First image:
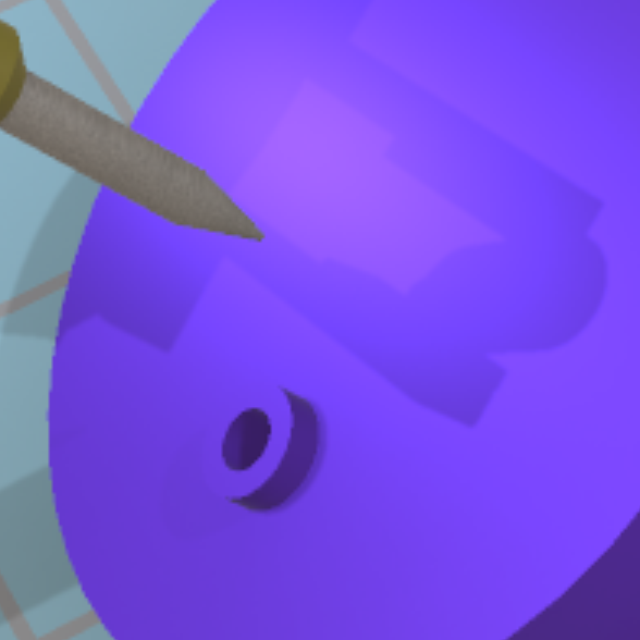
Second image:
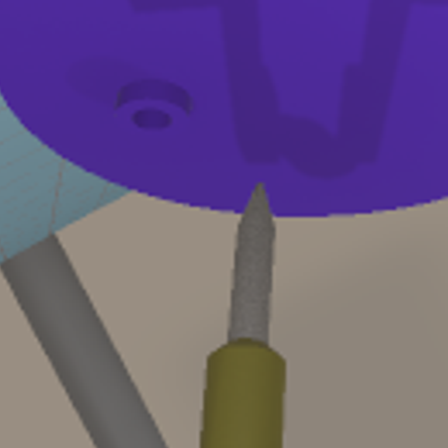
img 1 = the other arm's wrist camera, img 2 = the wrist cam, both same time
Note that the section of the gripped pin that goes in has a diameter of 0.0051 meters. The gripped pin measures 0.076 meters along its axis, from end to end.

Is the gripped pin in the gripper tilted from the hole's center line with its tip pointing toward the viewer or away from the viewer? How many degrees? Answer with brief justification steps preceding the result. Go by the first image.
If it were straight, the gripped pin would be seen about 53° from end-on
It's seen about 62° from end-on
Its tail end leans 62 - 53 = 9° away from the viewer, so its tip points toward the viewer
So: 9° toward
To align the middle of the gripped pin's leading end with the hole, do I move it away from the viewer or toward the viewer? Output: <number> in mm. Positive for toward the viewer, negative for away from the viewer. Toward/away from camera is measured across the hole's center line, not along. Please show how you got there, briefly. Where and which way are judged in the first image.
The first image: tip at (261, 237), hole at (246, 439)
The second image: tip at (260, 183), hole at (151, 119)
Let g be the gap along the axis, d the offset away from the first image's camera, and s the offset downward in the first image
s ≈ -15.9 mm
In the first image it looks 6.1 mm out along the axis: 0.77 g + 0.63 d + 0.03 s = 6.1
In the second image it looks 7.3 mm out along the axis: 0.85 g - 0.5 d + 0.18 s = 7.3
Solving: g = 10.5 mm, d = -2.4 mm
So: -2.4
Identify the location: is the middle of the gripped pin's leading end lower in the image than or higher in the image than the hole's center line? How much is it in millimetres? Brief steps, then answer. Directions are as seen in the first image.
Tip at (261, 237), hole at (246, 439)
Gap along the axis ≈ 10.5 mm
Pushed straight in, it lands at (346, 285)
Its miss has a component of 182.8 px toward the top of the picture
Scale that way ≈ 11.53 px/mm
Offset = 182.8 / 11.53 = 15.9 mm
So: 15.9 mm higher
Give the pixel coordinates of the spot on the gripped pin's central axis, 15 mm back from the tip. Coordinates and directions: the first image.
(114, 155)
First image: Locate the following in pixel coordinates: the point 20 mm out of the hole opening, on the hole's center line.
(72, 356)
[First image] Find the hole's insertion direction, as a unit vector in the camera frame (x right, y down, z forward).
[0.62, 0.33, 0.71]
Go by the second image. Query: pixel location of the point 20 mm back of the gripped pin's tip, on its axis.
(250, 310)
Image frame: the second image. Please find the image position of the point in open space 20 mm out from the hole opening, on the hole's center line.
(138, 245)
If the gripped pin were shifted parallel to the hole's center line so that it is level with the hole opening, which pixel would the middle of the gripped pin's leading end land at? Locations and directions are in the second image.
(263, 119)
